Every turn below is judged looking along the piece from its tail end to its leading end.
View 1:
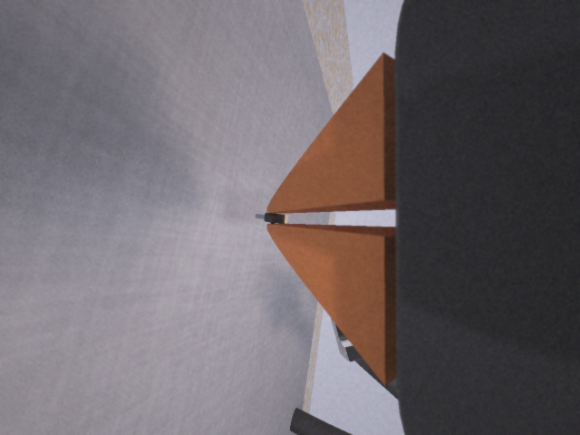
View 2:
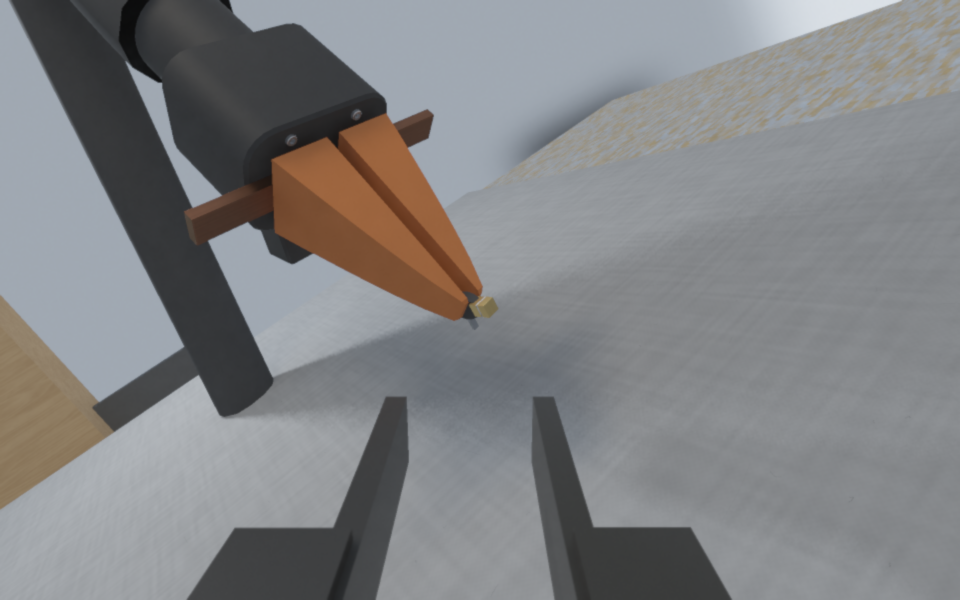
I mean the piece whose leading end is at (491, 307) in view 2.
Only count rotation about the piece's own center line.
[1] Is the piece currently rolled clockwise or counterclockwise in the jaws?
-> clockwise
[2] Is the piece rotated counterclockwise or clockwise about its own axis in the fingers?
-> clockwise
